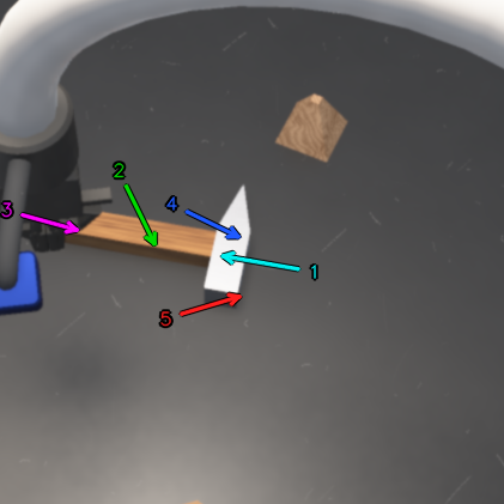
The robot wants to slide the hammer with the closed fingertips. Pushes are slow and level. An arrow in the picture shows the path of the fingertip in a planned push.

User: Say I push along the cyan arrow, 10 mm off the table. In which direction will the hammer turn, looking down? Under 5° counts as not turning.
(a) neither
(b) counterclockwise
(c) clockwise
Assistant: a
